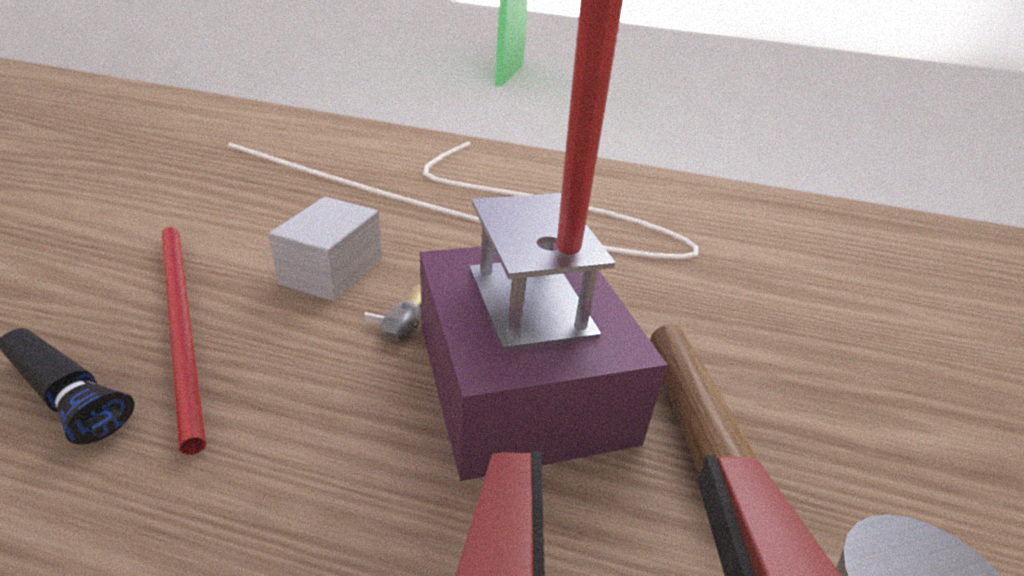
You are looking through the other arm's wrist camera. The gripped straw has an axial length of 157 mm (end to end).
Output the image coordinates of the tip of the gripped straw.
(569, 244)
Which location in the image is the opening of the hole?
(550, 243)
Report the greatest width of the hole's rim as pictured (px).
28 px
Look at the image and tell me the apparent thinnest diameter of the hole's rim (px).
14 px
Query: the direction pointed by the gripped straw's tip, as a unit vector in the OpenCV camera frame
[0.01, 0.48, 0.88]
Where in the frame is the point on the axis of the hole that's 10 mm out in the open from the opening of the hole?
(553, 217)
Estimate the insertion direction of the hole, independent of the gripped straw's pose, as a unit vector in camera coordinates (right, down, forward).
[-0.07, 0.82, 0.57]
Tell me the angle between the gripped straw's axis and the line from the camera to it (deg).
33°
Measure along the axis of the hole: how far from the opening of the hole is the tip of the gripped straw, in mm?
2.3 mm
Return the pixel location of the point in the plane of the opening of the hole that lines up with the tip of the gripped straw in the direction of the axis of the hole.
(568, 250)
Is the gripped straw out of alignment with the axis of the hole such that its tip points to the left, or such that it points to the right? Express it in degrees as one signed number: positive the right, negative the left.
1
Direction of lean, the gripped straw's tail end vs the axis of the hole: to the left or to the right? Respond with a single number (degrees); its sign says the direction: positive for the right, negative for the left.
-1
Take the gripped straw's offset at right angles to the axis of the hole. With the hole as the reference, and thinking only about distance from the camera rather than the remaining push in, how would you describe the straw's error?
Closer to the camera than the target
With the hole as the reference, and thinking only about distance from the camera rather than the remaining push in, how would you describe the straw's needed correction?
Further from the camera
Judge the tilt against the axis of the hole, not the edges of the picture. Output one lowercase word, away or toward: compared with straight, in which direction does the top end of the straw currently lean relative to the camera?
toward
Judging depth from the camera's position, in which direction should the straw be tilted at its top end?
Away from the camera's position
